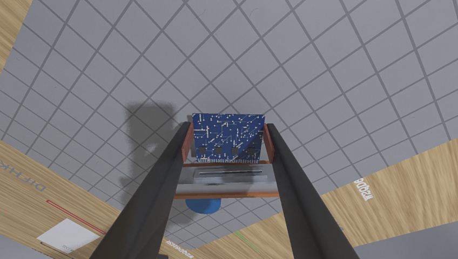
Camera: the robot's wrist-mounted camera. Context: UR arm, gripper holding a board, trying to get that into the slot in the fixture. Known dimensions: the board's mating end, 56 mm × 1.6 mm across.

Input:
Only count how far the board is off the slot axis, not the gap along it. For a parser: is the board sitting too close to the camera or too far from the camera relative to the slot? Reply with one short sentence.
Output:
It is too far from the camera.

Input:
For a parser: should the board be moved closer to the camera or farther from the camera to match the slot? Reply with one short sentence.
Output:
It should be moved closer to the camera.

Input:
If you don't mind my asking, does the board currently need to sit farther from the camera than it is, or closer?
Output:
closer

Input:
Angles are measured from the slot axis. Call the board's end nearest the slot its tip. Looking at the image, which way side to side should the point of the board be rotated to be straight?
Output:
Right

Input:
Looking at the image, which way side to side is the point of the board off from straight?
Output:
Left

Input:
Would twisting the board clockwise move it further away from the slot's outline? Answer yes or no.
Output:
No
